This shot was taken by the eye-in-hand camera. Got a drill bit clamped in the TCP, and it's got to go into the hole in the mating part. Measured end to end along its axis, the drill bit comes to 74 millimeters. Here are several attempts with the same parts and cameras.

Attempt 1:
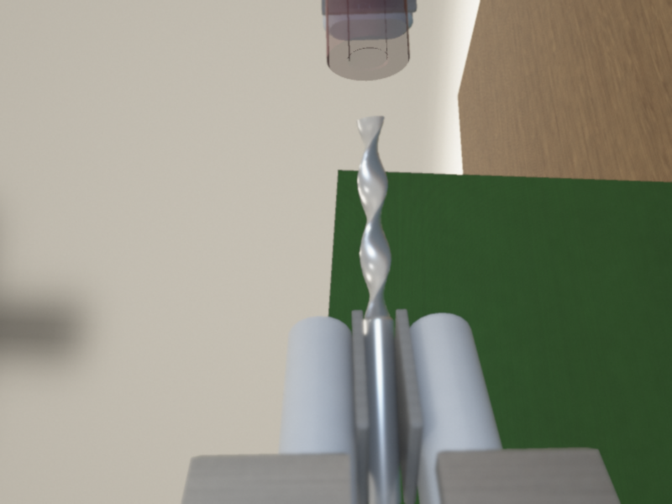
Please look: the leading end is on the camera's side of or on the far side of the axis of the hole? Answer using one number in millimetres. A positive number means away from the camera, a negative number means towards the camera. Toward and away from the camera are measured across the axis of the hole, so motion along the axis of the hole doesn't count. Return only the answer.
0.0
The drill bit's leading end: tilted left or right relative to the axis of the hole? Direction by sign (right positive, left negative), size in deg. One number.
0
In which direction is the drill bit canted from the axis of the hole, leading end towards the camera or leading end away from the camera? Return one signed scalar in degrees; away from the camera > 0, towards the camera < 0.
0
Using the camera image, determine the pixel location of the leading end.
[370, 119]
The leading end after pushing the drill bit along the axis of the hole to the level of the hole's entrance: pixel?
[368, 59]
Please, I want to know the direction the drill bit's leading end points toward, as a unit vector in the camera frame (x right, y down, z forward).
[-0.02, -0.98, 0.21]

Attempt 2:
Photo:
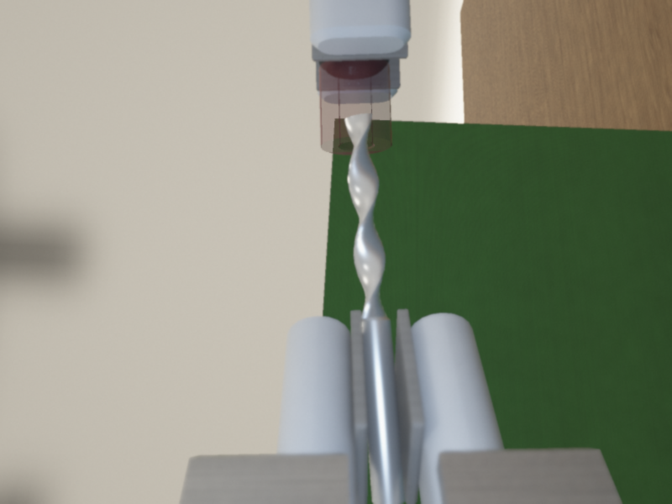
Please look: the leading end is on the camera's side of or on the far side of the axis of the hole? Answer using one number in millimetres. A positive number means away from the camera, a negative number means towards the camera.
-24.5
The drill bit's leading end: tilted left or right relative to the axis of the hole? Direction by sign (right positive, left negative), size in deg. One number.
-3
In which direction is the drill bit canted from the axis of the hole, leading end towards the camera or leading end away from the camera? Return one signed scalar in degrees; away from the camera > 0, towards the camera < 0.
+6
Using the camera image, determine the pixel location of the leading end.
[358, 117]
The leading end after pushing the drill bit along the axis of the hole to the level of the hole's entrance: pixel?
[358, 114]
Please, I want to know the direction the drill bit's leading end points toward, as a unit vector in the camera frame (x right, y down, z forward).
[-0.07, -0.98, 0.18]

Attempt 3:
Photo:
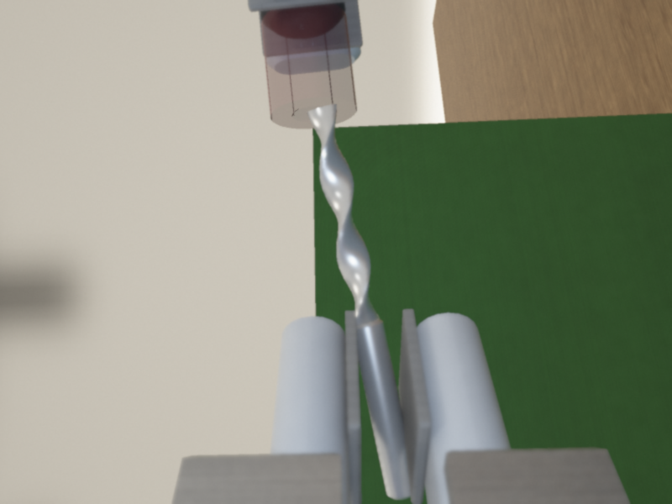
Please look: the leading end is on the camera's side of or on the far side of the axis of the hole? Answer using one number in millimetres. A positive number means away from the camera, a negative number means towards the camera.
-8.3
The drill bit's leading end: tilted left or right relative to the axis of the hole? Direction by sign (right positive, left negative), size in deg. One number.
-6
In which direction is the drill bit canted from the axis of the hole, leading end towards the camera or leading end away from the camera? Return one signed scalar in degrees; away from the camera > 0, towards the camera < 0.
-7
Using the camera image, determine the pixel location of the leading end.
[321, 108]
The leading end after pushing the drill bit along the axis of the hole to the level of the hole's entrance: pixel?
[320, 97]
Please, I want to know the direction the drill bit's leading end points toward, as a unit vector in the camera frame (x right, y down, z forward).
[-0.21, -0.98, -0.02]

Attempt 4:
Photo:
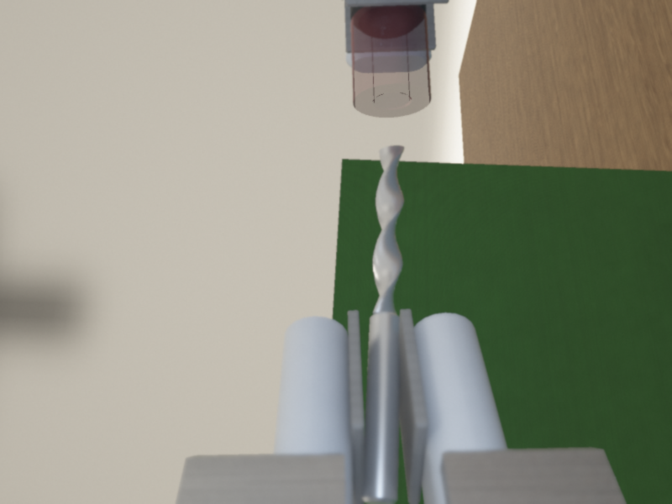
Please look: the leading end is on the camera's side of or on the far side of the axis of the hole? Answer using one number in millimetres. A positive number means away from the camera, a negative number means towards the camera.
+3.0
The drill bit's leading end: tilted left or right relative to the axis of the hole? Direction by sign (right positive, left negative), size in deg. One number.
+3
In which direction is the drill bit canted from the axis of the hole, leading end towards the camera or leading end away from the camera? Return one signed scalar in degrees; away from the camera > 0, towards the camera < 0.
+18
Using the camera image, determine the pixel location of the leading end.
[391, 149]
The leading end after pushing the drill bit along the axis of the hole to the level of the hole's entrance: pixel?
[389, 107]
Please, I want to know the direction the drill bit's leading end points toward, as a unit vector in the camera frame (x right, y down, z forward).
[0.07, -0.88, 0.47]

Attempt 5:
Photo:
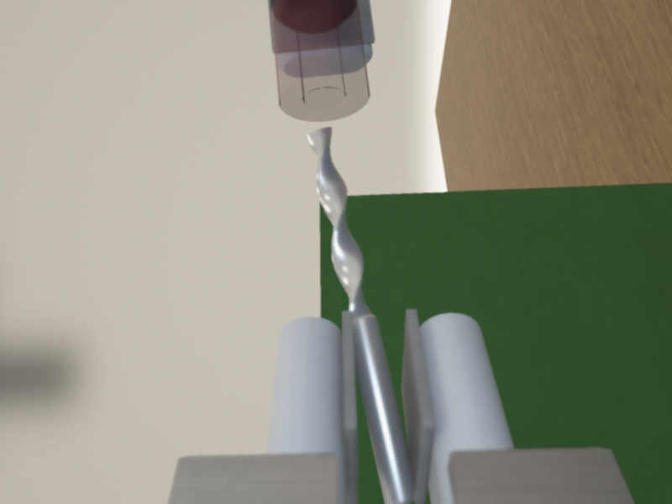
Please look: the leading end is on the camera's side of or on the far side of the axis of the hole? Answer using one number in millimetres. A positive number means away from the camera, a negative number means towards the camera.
+12.4
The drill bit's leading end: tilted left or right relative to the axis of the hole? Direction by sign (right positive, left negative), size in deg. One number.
-6
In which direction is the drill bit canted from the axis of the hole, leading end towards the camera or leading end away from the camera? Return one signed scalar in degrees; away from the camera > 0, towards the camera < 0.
+3
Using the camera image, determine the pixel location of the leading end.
[319, 132]
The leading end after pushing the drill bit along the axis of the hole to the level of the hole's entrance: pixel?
[318, 130]
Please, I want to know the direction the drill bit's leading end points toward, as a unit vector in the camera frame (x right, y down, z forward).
[-0.21, -0.93, 0.29]

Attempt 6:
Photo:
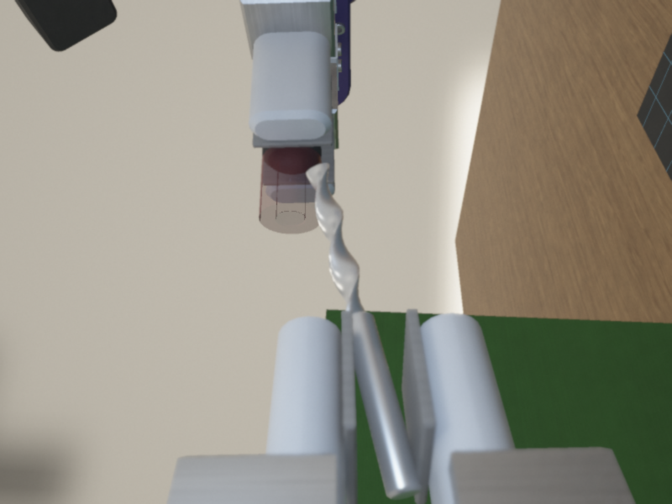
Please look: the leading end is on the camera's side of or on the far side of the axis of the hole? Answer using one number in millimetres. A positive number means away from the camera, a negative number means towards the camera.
-27.6
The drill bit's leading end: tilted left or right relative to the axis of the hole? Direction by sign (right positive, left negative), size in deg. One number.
-11
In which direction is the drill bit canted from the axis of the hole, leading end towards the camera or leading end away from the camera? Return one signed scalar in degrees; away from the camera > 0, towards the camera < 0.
+10
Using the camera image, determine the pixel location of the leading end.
[317, 169]
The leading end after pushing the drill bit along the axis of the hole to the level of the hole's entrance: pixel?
[317, 162]
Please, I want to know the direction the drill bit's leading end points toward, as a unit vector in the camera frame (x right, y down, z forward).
[-0.21, -0.79, 0.57]

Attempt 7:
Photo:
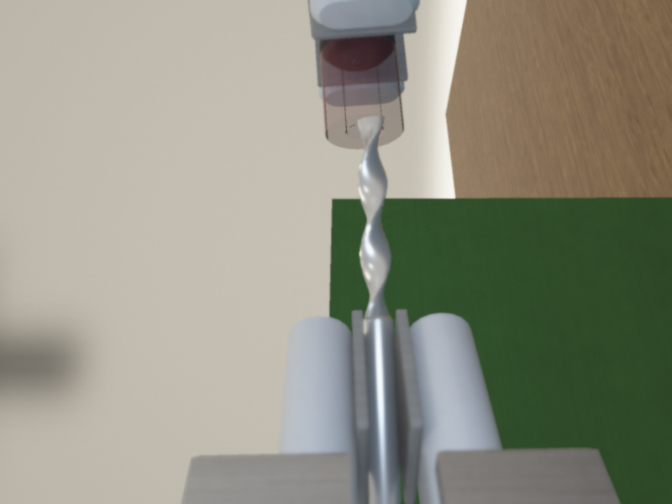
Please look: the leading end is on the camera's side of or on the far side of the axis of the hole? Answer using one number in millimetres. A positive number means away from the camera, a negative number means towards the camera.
-9.1
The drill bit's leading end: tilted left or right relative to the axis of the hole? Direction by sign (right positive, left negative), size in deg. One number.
+3
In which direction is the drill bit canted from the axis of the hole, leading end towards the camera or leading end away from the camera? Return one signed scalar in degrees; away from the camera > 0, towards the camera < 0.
-2
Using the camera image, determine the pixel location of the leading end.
[370, 119]
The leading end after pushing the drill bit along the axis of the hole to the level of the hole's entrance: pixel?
[369, 112]
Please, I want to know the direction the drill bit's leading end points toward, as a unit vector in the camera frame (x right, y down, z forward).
[-0.02, -0.98, 0.21]
